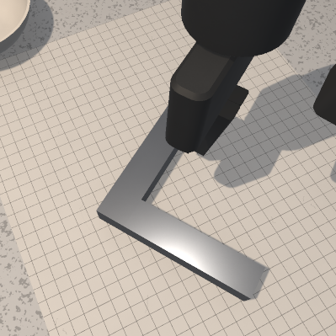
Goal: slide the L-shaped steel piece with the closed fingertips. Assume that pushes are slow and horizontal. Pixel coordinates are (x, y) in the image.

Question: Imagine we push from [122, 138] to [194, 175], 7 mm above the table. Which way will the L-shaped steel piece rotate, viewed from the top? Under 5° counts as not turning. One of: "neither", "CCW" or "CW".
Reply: CW
